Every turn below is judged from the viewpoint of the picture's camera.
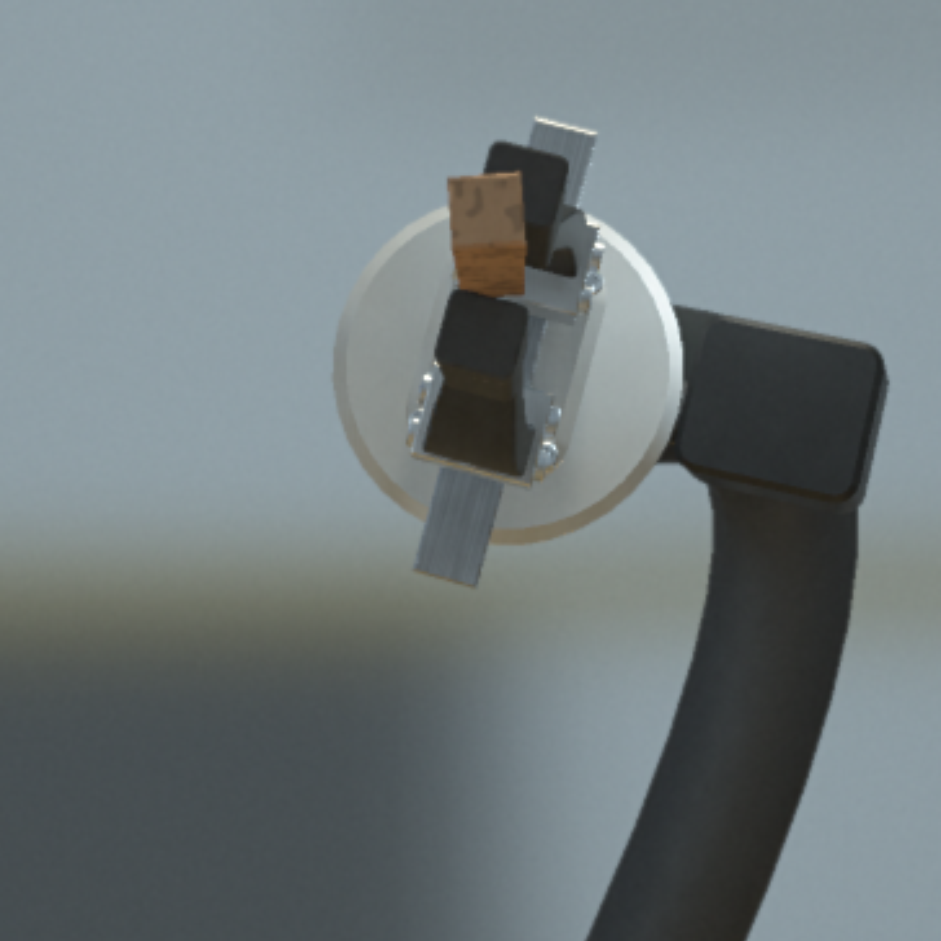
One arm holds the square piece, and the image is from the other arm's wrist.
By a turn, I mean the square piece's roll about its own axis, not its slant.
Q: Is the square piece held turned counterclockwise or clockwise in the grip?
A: Counterclockwise

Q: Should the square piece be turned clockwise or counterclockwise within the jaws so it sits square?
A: Clockwise

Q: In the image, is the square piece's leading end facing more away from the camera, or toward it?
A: Toward
